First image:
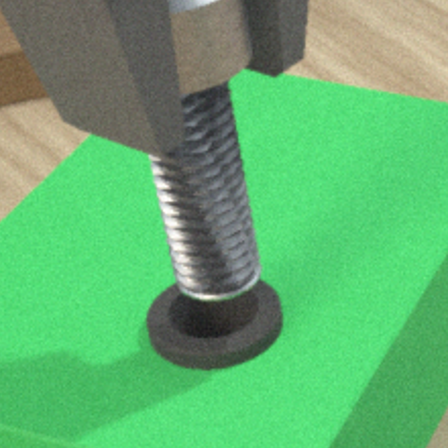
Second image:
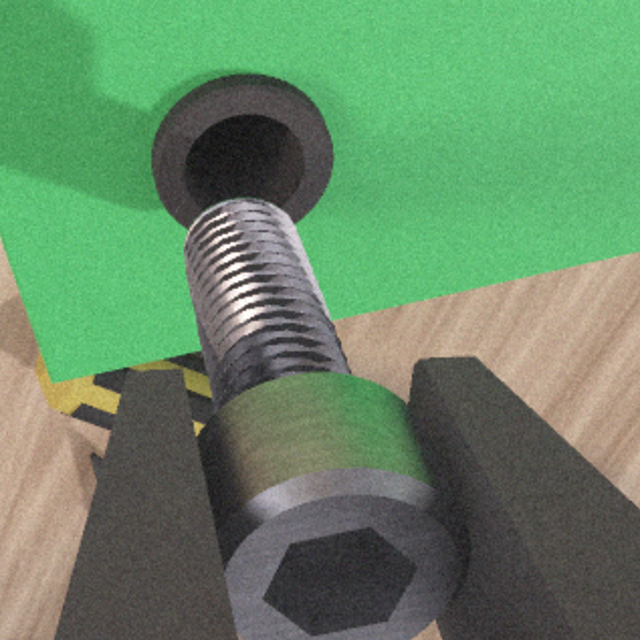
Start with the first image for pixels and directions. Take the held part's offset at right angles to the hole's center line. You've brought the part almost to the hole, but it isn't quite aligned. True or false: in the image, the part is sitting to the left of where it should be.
False
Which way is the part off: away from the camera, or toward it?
toward
